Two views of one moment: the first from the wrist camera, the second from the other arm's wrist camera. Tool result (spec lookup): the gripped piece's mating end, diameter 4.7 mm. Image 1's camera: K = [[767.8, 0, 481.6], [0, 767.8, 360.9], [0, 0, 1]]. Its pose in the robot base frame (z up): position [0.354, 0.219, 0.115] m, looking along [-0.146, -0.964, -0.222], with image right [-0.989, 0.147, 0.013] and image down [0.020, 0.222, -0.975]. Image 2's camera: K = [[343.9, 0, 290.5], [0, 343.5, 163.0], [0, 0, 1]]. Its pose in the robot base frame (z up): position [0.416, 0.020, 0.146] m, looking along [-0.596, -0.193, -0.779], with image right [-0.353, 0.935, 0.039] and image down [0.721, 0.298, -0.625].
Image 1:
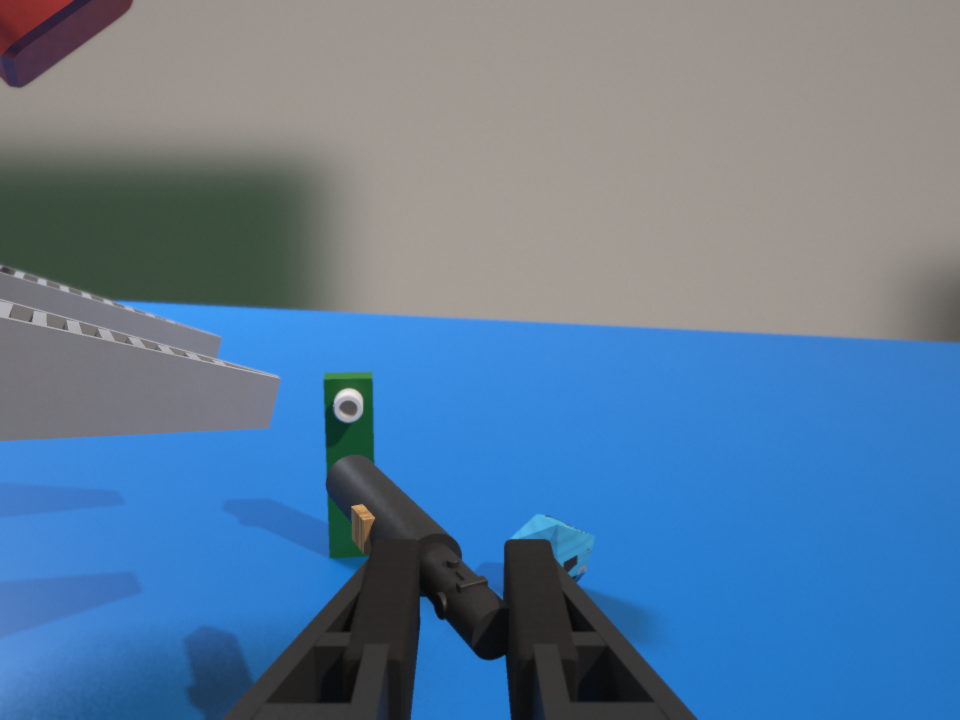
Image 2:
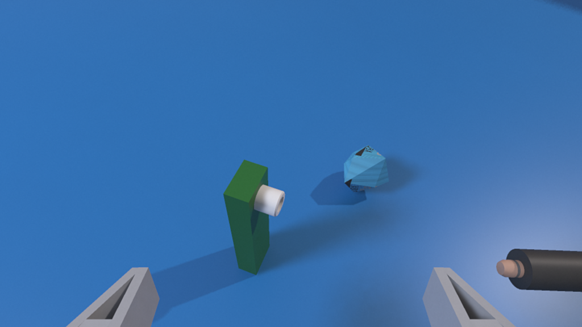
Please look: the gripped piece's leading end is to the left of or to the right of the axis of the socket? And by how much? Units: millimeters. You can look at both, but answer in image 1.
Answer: Right, 0.1 mm
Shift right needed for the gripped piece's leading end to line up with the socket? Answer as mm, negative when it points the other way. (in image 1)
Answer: -0.1
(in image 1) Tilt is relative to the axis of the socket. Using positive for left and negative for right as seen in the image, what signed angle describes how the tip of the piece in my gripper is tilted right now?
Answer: 20°
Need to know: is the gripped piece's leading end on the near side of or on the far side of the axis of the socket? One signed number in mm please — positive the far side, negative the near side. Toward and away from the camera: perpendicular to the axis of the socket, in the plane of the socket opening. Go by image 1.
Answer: -5.3
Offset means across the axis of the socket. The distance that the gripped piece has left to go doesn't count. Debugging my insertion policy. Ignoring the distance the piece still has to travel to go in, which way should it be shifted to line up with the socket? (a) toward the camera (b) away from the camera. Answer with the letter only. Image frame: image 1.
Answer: b
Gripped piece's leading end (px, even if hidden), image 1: (343, 472)
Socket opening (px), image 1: (348, 409)
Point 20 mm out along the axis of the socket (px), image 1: (346, 430)
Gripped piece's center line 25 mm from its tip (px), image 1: (387, 517)
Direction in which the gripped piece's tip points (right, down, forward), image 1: [-0.47, -0.21, 0.86]
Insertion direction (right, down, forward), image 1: [-0.15, -0.22, 0.96]
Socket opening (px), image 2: (280, 204)
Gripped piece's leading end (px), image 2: (500, 268)
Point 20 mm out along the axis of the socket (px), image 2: (339, 224)
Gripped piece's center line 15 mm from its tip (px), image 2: (553, 270)
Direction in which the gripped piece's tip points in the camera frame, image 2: [-1.00, -0.05, -0.03]
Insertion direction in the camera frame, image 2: [-0.93, -0.30, 0.19]
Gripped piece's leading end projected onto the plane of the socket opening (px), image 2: (281, 193)
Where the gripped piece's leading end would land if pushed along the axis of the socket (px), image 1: (349, 391)
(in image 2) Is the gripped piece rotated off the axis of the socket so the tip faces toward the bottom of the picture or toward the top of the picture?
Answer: Down
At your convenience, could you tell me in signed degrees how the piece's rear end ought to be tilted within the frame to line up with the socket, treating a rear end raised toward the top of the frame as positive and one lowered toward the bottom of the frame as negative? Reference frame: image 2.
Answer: -16°
